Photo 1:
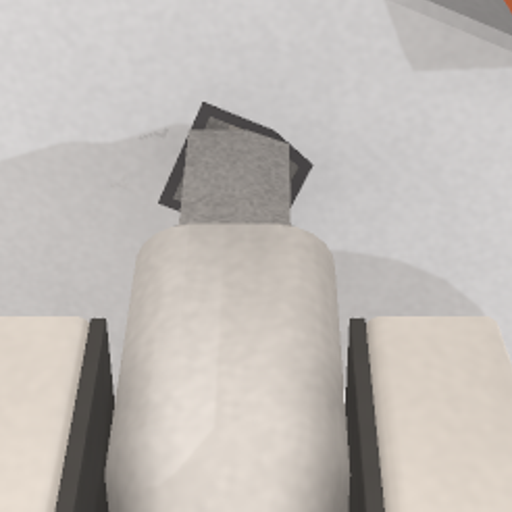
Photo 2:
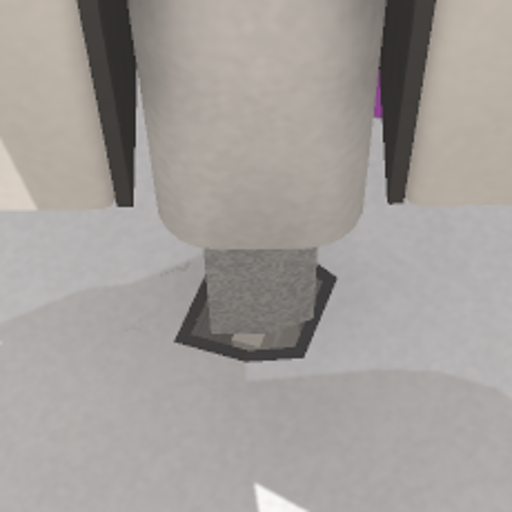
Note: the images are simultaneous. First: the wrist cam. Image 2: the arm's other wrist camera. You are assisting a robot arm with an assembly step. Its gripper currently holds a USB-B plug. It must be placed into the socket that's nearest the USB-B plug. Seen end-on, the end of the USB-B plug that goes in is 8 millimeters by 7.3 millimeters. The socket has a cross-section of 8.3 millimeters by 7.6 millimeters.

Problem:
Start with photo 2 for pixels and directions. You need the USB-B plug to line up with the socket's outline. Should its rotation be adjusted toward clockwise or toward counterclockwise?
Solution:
It should be adjusted toward clockwise.
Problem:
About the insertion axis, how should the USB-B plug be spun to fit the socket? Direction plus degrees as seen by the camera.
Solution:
CW 21.8°
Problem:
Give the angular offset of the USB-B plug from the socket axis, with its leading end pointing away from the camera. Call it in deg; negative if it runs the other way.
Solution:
3.2
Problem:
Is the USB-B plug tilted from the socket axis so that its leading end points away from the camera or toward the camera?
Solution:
away
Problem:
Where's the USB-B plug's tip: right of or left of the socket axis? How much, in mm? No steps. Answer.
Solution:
right, 0.3 mm
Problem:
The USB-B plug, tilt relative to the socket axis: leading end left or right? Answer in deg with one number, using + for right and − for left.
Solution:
-5.7
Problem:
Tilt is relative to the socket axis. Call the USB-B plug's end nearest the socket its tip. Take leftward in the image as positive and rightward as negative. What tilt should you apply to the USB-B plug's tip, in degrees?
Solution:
-5.7°
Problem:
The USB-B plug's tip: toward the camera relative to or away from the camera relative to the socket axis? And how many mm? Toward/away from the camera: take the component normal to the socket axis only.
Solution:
away, 0.7 mm
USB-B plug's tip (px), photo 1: (239, 172)
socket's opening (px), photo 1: (237, 176)
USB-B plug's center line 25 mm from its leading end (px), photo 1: (230, 439)
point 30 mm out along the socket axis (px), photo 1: (164, 498)
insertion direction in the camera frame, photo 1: [0.11, -0.49, 0.86]
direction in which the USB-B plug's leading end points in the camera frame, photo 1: [0.00, -0.53, 0.85]
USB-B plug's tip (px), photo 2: (262, 287)
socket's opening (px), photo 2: (260, 301)
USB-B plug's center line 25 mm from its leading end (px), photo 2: (257, 29)
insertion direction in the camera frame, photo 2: [0.10, 0.39, 0.91]
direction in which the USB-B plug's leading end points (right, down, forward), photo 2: [-0.01, 0.36, 0.93]
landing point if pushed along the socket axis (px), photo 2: (263, 291)
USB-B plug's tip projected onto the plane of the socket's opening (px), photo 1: (240, 168)
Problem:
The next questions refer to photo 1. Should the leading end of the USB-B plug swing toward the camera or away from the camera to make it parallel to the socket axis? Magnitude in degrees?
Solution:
away, 1.0 degrees
